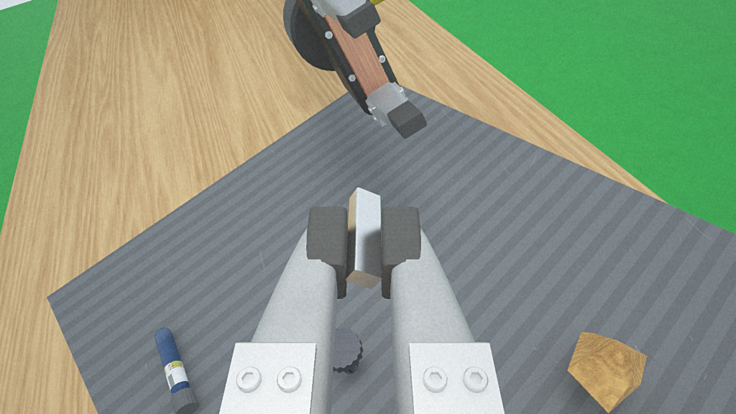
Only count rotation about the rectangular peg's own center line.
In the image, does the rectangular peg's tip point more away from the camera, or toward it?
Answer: Away
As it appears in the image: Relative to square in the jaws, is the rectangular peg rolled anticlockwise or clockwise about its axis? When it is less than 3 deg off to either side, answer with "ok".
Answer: Clockwise
